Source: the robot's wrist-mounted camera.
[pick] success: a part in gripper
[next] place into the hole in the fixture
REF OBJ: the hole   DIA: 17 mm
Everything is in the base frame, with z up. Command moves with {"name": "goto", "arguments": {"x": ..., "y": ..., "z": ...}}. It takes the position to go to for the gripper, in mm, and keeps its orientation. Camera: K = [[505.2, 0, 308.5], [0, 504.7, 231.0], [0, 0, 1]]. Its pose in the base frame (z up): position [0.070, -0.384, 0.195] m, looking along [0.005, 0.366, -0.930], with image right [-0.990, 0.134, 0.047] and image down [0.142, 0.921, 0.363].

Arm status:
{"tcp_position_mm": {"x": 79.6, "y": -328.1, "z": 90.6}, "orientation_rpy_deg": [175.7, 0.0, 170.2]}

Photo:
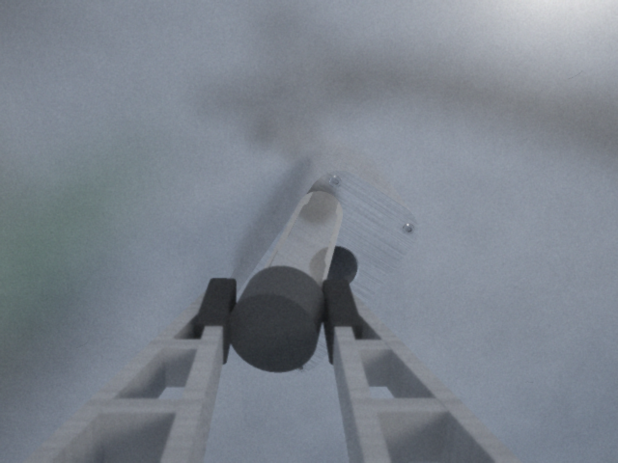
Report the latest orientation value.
[175.7, 0.0, 170.2]
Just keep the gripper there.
{"name": "goto", "arguments": {"x": 79.6, "y": -328.1, "z": 90.6}}
